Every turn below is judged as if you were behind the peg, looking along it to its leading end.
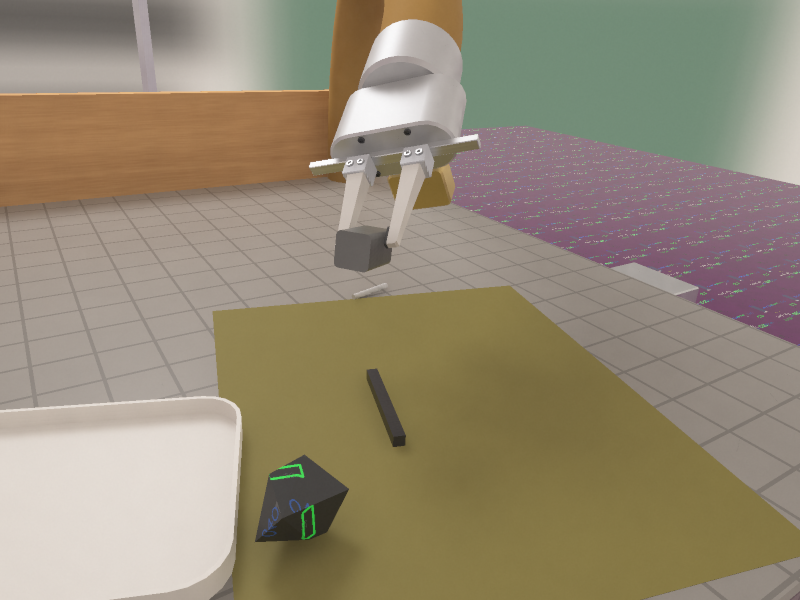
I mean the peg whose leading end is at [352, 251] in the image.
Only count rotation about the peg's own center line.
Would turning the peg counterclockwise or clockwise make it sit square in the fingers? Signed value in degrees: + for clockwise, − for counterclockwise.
15
